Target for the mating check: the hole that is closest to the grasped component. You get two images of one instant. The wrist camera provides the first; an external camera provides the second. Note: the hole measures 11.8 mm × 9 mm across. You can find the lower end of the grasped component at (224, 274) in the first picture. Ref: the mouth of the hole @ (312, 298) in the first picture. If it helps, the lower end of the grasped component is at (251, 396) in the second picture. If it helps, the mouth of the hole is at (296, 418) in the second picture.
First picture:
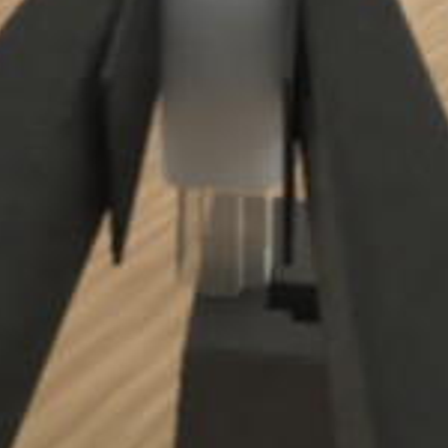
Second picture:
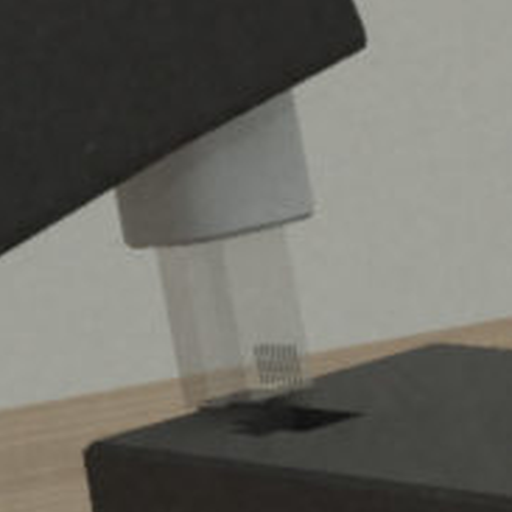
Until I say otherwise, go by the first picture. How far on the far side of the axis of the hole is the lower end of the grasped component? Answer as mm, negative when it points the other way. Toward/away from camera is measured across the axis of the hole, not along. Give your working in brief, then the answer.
The first picture: tip at (224, 274), hole at (312, 298)
The second picture: tip at (251, 396), hole at (296, 418)
Let g be the gap along the axis, d the offset away from the first picture's camera, and s the offset to the right in the first picture
s ≈ -11.7 mm
In the first picture it looks 1.8 mm out along the axis: 0.85 g + 0.52 d + 0.02 s = 1.8
In the second picture it looks -3.7 mm across the axis (right is positive): 0.84 d + 0.54 s = -3.7
Solving: g = 0.5 mm, d = 3.1 mm
Answer: +3.1

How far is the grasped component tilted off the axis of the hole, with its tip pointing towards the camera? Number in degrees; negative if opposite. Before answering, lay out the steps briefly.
If it were straight, the grasped component would be seen about 59° from end-on
It's seen about 60° from end-on
Its rear end leans 60 - 59 = 1° farther from the camera, so its tip points closer to the camera
Answer: +1

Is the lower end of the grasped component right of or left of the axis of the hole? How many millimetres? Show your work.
Tip at (224, 274), hole at (312, 298)
Gap along the axis ≈ 0.5 mm
Pushed straight in, it lands at (224, 277)
Its miss has a component of 89.6 px left
Scale that way ≈ 7.64 px/mm
Offset = 89.6 / 7.64 = 11.7 mm
Answer: 11.7 mm left

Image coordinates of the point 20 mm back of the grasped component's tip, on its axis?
(226, 130)

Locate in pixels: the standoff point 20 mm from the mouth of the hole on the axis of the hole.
(327, 154)

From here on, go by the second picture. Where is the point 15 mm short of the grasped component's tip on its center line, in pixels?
(220, 232)

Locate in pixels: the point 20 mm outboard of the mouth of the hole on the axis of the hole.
(261, 195)

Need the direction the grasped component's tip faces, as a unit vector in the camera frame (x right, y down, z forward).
[0.18, 0.98, 0.02]

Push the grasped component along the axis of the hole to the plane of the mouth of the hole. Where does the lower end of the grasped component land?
(252, 402)
